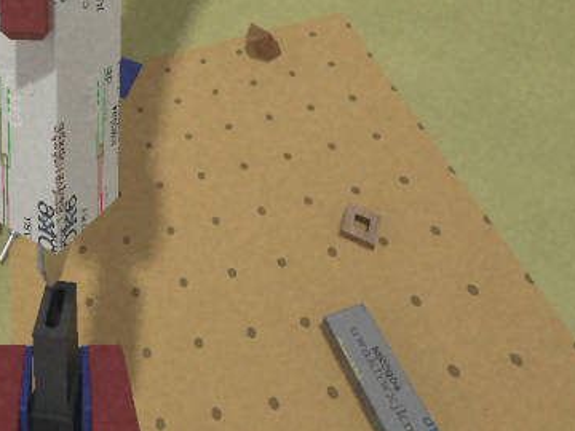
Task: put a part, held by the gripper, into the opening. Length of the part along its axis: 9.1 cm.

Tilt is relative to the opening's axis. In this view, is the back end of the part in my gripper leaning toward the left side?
No
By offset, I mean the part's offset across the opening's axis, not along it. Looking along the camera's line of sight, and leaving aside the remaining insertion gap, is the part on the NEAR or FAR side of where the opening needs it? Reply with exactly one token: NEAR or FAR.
NEAR
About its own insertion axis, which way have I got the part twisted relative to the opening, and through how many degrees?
Clockwise, through 27 degrees.
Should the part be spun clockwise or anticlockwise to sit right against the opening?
anticlockwise
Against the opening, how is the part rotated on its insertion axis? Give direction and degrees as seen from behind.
Clockwise 27°
